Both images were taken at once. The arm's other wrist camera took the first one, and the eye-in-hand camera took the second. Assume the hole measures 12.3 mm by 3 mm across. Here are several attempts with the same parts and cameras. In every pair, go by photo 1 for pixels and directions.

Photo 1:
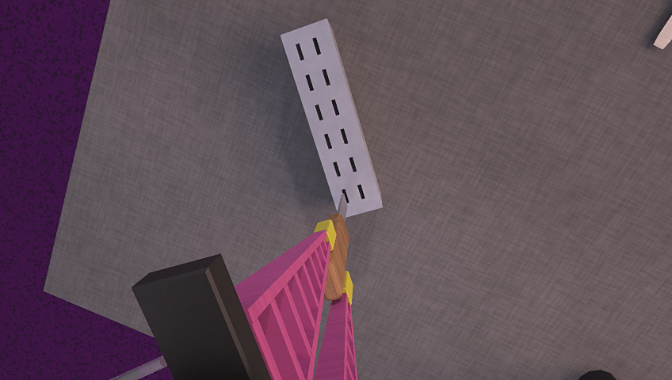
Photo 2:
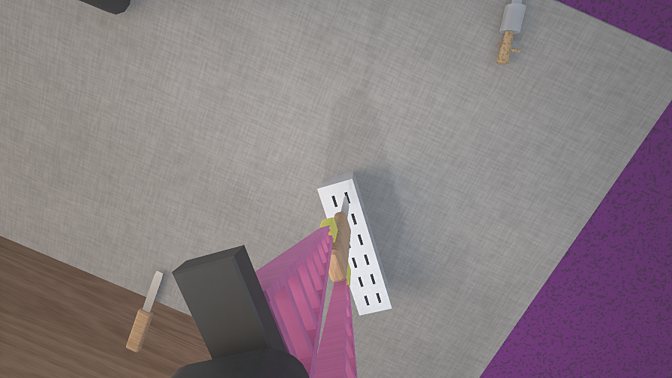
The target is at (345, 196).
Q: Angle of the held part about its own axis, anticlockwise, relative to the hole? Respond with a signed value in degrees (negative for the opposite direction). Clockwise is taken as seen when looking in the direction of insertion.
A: 0

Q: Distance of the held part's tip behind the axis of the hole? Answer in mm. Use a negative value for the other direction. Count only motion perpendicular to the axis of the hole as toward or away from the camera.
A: 0

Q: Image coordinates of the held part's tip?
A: (344, 198)

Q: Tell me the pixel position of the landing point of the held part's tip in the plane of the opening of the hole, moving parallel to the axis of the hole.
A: (345, 196)

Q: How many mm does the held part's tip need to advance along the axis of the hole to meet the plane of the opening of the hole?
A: Can't tell exactly from this far: roughly 0 to 19 mm. A closer look would settle it.

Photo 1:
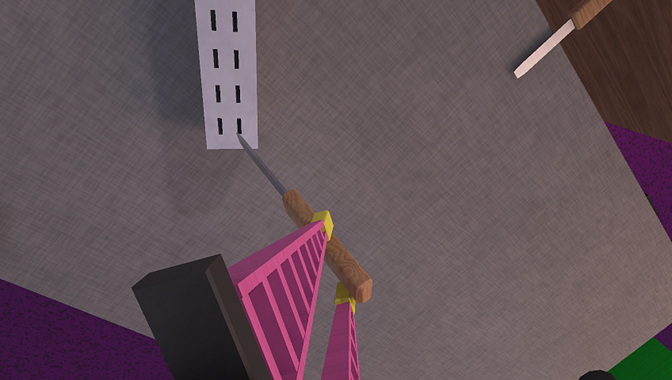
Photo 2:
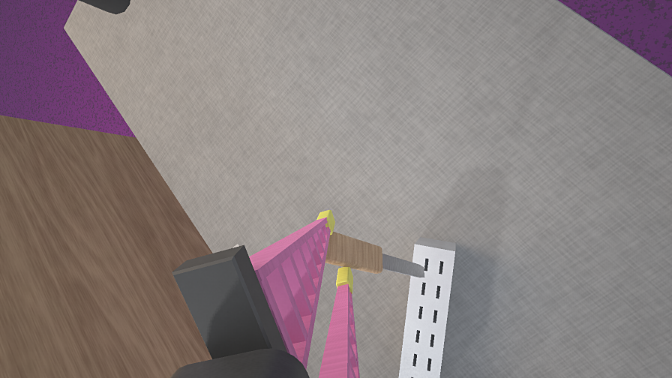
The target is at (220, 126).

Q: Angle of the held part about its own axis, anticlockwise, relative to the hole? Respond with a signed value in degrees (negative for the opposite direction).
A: 18

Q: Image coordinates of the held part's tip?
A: (238, 137)

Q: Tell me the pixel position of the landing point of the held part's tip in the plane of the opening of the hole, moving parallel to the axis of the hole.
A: (238, 125)

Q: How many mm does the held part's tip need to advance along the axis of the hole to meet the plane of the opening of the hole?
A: 27 mm

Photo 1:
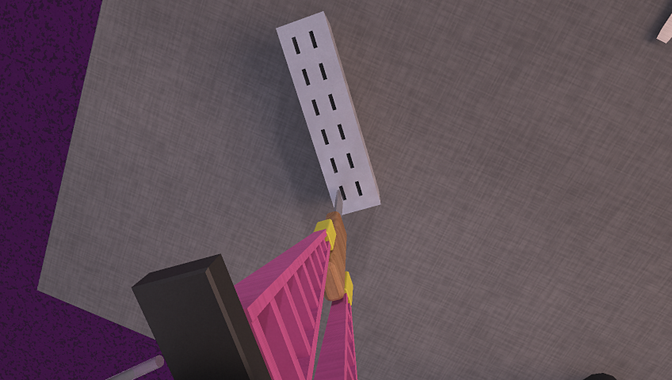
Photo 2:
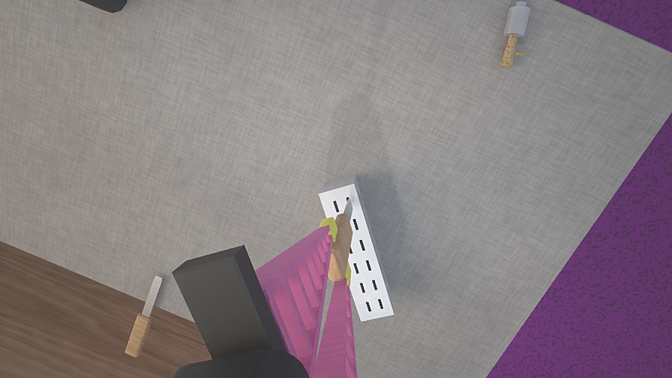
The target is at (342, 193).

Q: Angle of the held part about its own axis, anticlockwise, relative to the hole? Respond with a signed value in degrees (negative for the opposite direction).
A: 0

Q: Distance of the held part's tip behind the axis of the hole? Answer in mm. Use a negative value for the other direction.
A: 1

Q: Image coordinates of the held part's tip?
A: (340, 194)

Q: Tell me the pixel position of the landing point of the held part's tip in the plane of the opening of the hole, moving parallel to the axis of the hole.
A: (340, 194)

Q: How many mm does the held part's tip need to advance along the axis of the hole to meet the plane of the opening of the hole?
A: Can't tell exactly from this far: roughly 0 to 14 mm. A closer look would settle it.

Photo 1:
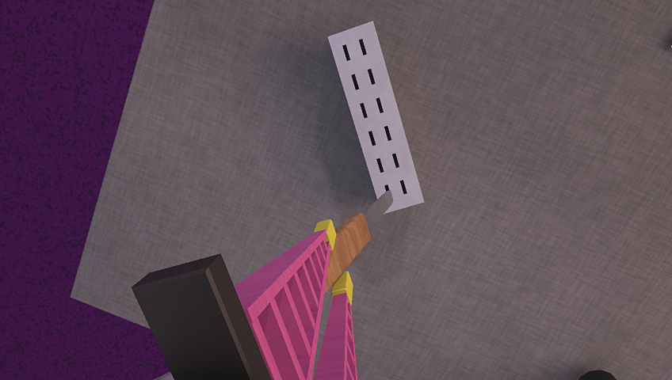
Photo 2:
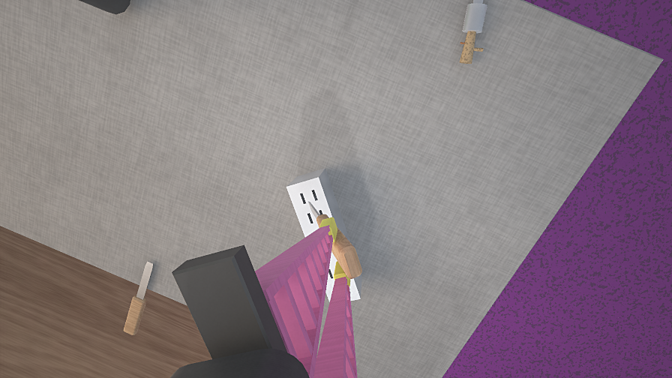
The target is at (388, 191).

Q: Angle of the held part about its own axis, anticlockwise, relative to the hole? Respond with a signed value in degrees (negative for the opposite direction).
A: 0

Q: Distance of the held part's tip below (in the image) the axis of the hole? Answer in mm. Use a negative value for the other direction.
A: -3

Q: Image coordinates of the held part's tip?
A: (391, 195)

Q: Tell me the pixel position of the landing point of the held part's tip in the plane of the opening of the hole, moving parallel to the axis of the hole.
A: (388, 188)

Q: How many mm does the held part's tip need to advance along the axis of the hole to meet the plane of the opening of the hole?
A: Can't tell exactly from this far: roughly 6 to 38 mm. A closer look would settle it.

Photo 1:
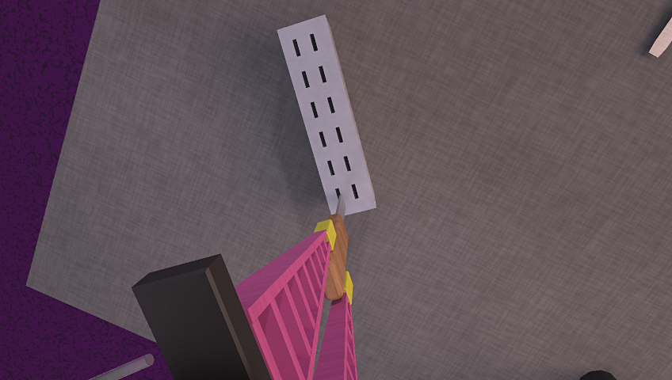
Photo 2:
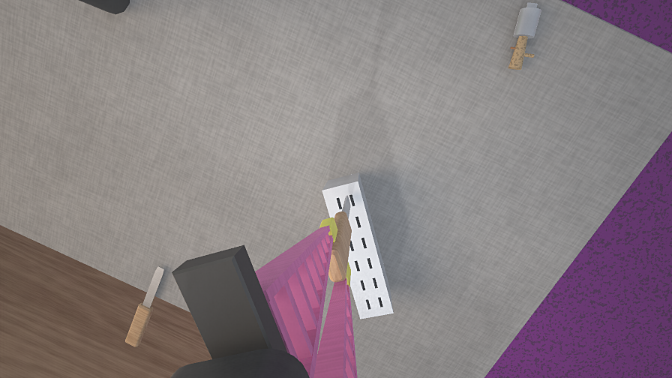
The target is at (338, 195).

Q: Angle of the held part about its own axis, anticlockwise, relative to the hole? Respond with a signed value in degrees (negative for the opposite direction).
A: 2

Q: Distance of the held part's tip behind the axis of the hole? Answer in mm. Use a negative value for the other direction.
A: 1

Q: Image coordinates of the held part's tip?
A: (343, 198)

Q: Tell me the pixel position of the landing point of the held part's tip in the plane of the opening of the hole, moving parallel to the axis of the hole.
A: (343, 198)

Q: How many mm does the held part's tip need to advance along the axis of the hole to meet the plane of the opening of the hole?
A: Can't tell exactly from this far: roughly 0 to 15 mm. A closer look would settle it.

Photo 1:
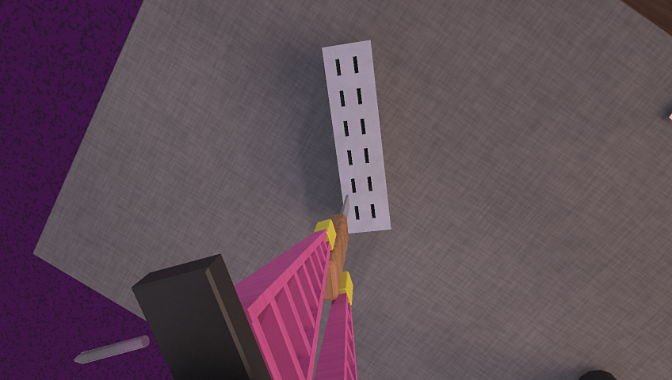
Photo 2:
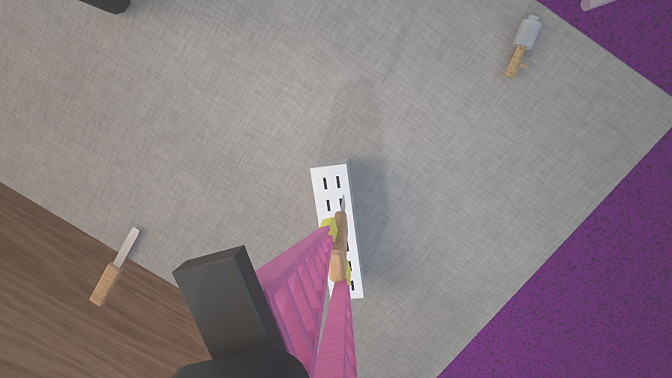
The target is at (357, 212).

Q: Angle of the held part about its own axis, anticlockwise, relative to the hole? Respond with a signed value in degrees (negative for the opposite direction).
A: -2

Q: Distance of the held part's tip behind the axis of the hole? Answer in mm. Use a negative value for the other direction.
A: -14

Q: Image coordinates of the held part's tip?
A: (348, 199)

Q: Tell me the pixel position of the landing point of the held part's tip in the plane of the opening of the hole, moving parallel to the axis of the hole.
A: (348, 196)

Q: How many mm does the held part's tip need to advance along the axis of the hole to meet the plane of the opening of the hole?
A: Can't tell exactly from this far: roughly 0 to 23 mm. A closer look would settle it.
